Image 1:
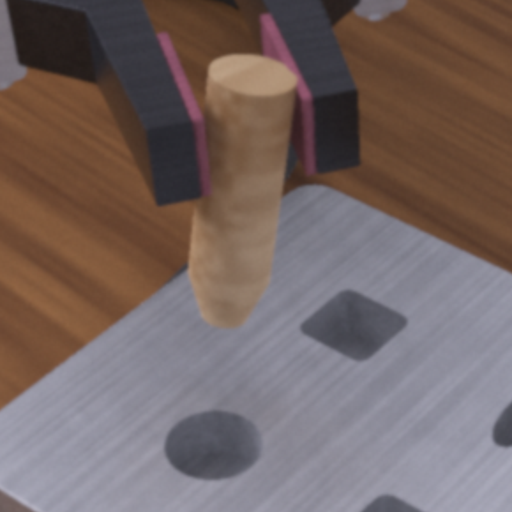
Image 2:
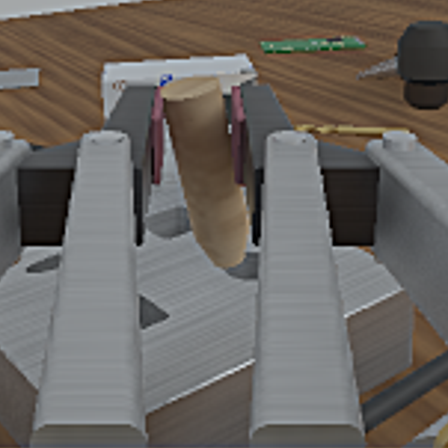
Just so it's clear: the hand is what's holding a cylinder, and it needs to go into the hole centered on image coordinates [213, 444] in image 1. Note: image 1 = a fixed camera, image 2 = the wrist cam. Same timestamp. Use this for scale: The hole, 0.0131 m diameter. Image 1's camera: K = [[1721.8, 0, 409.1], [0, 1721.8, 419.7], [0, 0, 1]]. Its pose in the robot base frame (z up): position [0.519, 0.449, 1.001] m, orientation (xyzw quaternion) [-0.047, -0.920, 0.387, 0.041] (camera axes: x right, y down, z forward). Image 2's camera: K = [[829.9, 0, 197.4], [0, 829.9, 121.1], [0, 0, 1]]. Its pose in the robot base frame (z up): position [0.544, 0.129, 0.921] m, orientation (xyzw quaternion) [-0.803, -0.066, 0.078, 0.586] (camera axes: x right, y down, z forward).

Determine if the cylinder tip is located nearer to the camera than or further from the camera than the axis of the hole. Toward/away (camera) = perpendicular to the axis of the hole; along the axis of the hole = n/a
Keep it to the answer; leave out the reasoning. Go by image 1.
Further

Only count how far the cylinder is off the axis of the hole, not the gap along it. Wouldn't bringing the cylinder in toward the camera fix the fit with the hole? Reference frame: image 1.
Yes

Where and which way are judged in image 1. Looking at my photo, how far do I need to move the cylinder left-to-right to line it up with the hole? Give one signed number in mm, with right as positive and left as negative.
-2.3 mm

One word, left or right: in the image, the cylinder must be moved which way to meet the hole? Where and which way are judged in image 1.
left

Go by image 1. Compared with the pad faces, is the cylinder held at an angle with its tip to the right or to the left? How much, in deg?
11.8° left

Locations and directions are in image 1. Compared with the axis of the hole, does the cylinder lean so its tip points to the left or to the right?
Left

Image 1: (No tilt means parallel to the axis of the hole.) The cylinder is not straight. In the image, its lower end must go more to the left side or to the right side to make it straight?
right

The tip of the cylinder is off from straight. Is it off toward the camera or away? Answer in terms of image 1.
toward

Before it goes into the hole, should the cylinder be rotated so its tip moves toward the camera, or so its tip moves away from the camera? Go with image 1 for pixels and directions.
It should be rotated so its tip moves away from the camera.
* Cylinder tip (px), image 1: [224, 315]
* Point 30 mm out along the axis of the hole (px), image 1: [203, 268]
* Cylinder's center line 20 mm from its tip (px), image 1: [239, 186]
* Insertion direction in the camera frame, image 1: [-0.04, 0.72, 0.70]
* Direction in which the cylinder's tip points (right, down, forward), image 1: [-0.16, 0.79, 0.59]
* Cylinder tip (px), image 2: [228, 258]
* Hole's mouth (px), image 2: [252, 265]
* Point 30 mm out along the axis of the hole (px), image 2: [248, 131]
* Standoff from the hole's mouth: 9.2 mm
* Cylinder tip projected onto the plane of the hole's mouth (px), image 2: [230, 301]
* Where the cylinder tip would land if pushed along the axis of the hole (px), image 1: [226, 365]

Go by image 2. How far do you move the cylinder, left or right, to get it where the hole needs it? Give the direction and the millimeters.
4.9 mm right

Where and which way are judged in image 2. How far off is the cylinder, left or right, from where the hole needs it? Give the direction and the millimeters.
4.9 mm left
